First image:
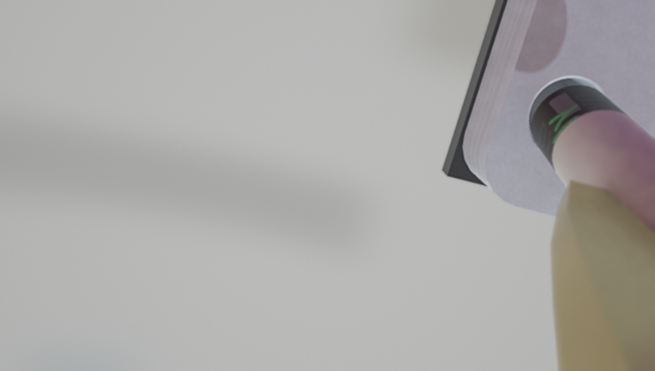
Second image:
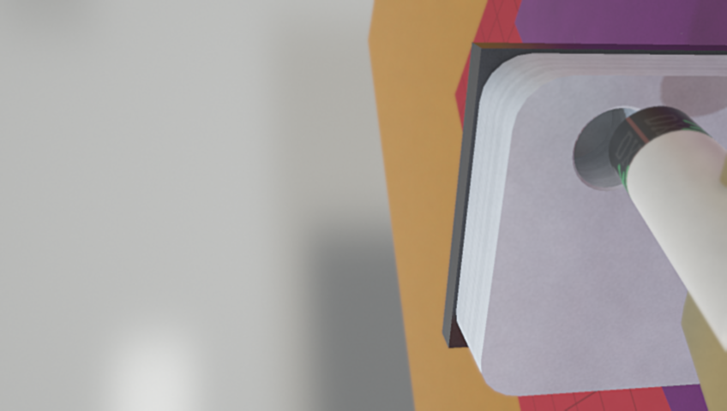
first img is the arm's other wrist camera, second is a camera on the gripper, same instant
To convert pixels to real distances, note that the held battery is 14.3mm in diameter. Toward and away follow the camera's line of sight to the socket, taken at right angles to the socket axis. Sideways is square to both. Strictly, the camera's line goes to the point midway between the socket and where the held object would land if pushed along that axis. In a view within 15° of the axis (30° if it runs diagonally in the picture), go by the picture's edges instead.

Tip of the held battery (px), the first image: [570, 121]
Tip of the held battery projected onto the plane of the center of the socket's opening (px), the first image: [546, 112]
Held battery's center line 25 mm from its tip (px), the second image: [708, 213]

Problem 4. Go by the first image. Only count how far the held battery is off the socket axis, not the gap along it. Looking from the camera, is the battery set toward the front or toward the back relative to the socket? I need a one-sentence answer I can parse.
It is set toward the front.
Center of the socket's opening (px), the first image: [568, 117]
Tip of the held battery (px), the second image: [652, 146]

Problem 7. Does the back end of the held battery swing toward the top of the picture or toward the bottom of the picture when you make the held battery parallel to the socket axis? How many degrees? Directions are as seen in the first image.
Up, 14 degrees

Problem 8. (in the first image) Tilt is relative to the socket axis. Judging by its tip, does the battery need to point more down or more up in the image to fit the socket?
down
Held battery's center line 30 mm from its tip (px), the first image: [645, 204]
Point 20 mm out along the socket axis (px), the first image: [616, 134]
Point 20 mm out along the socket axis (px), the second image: [677, 191]
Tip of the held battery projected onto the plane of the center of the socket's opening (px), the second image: [619, 126]
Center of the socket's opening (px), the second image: [615, 149]
